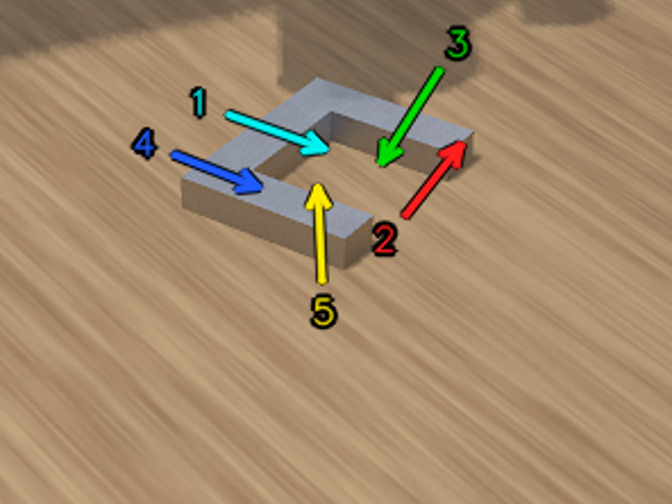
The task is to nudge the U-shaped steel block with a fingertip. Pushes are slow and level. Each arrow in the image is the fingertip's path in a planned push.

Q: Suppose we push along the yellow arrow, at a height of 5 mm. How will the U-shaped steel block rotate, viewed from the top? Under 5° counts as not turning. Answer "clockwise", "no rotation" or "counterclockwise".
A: counterclockwise
